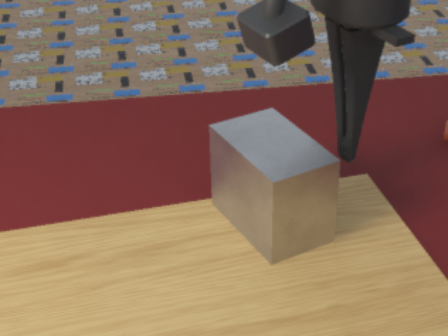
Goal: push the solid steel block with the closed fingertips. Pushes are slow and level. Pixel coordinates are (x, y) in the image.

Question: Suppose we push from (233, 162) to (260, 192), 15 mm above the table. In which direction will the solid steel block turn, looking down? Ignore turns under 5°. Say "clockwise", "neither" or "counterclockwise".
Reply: neither
